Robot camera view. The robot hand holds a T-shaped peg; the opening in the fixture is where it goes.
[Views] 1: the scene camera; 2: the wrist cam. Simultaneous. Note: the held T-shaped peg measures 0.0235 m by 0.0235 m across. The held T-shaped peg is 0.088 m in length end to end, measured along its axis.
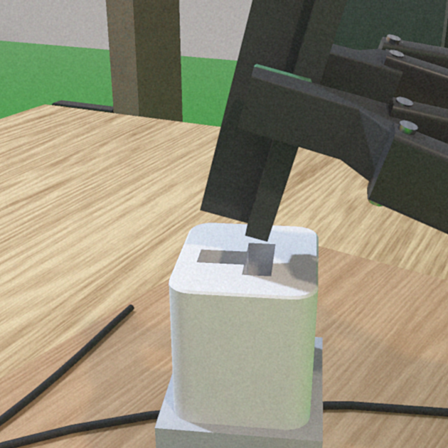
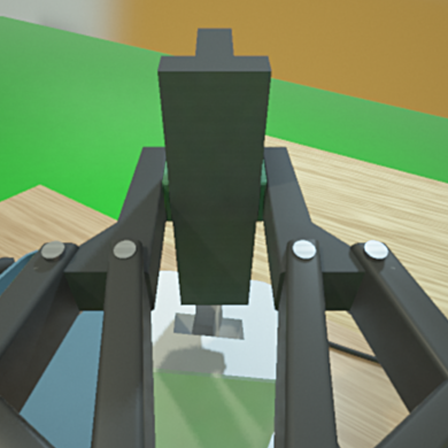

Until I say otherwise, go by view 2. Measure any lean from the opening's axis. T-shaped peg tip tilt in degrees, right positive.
6.8
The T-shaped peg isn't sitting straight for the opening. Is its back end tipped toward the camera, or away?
Toward
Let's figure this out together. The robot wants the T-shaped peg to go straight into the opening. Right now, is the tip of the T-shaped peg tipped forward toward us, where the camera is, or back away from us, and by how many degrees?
Back away from us, 15.8 degrees.
